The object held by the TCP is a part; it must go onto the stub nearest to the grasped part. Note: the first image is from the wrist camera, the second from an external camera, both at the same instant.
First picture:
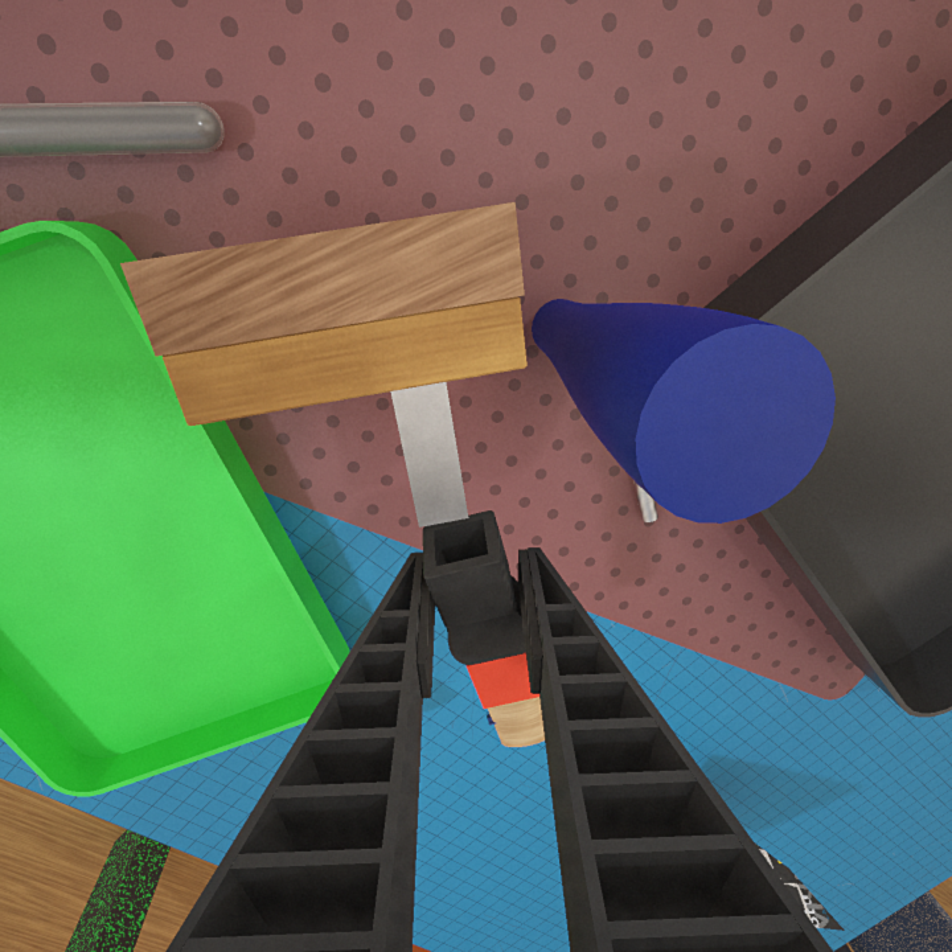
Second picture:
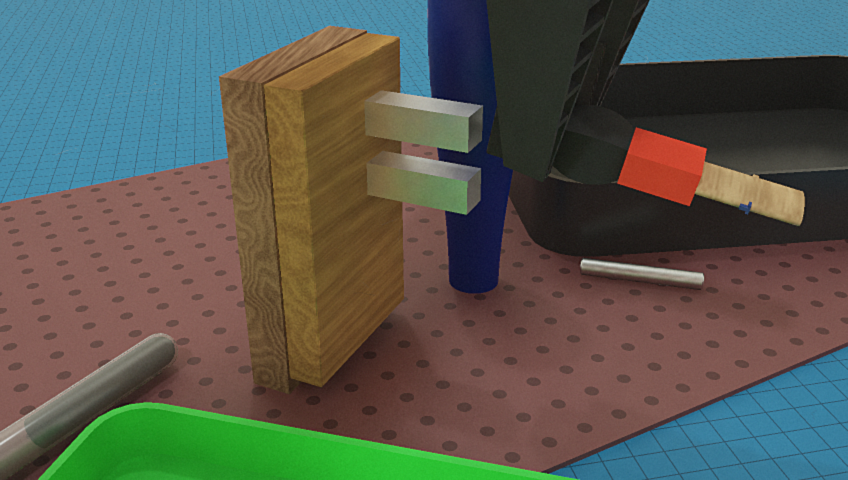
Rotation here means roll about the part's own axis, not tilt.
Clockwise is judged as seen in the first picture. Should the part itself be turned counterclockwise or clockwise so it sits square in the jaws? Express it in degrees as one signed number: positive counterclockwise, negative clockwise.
-4
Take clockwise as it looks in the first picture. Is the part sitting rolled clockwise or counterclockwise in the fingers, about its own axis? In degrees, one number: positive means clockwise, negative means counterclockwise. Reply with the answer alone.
-4
